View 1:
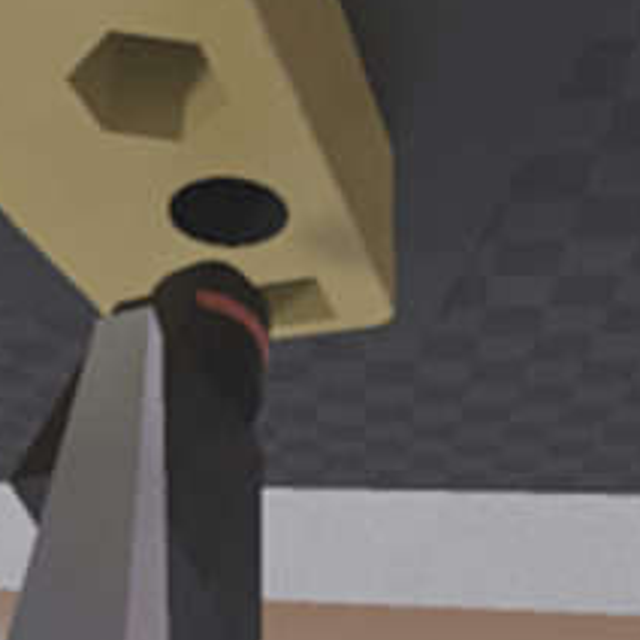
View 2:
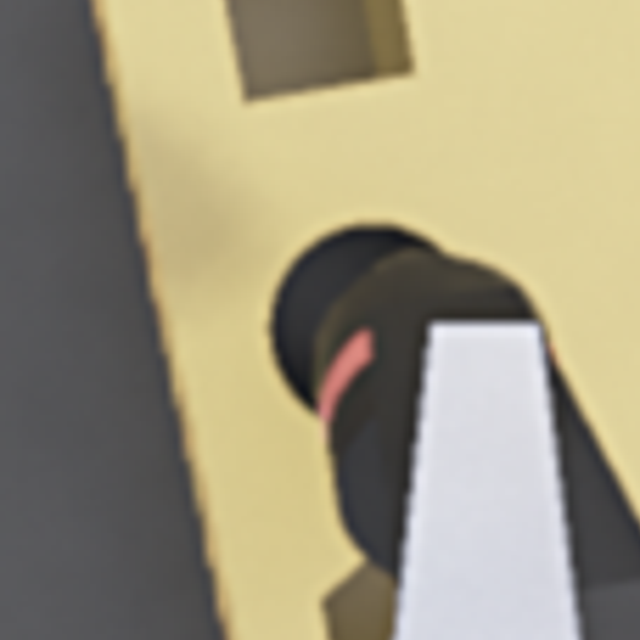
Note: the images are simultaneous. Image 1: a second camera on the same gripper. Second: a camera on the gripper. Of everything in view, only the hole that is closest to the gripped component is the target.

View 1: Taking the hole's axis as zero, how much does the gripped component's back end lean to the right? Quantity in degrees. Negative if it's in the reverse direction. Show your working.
Tip at (214, 291)
50 mm back along its center line: (168, 495)
If it were straight, that would be at (192, 572)
The difference has a component of 27.5 px to the left
At about 6.87 px/mm, that's 27.5 / 6.87 = 4.0 mm
Its back end leans asin(4.0 / 50) = 5° that way, so its tip points to the right
=> -5

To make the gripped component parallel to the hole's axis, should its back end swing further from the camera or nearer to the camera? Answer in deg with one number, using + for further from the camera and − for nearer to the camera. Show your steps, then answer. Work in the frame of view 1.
If it were straight, the gripped component would be seen about 60° from end-on
It's seen about 34° from end-on
Its back end leans 60 - 34 = 26° nearer to the camera, so its tip points further from the camera
=> 26

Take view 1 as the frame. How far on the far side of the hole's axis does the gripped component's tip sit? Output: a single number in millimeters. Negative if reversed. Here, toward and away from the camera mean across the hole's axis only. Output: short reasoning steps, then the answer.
Tip at (214, 291), hole at (227, 214)
Gap along the axis ≈ 13.9 mm
Pushed straight in, it lands at (219, 225)
Its miss has a component of 11.7 px further from the camera
Scale that way ≈ 3.21 px/mm
Offset = 11.7 / 3.21 = 3.6 mm
=> 3.6

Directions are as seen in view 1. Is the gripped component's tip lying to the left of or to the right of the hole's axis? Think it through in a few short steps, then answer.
Tip at (214, 291), hole at (227, 214)
Gap along the axis ≈ 13.9 mm
Pushed straight in, it lands at (219, 225)
Its miss has a component of 8.0 px to the left
Scale that way ≈ 5.55 px/mm
Offset = 8.0 / 5.55 = 1.4 mm
=> Left
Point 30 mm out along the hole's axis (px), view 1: (217, 365)
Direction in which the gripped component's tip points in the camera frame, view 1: [0.15, -0.63, 0.76]
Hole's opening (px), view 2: (374, 328)
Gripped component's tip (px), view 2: (419, 309)
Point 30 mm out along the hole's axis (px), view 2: (426, 364)
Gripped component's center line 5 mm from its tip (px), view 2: (426, 337)
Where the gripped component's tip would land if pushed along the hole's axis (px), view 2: (396, 297)
